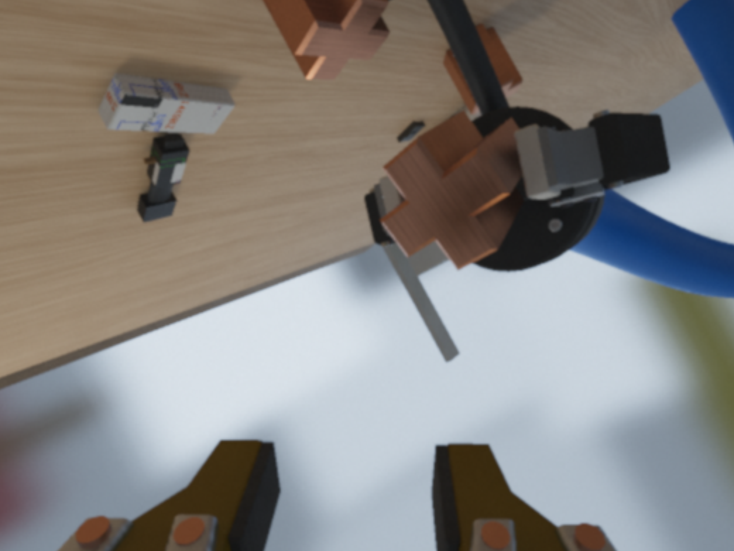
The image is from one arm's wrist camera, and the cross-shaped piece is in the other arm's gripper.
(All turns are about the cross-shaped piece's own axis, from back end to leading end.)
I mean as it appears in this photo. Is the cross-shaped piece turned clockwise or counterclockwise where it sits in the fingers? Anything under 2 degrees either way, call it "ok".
Counterclockwise
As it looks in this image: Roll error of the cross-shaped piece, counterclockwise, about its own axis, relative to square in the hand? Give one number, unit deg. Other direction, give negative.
18
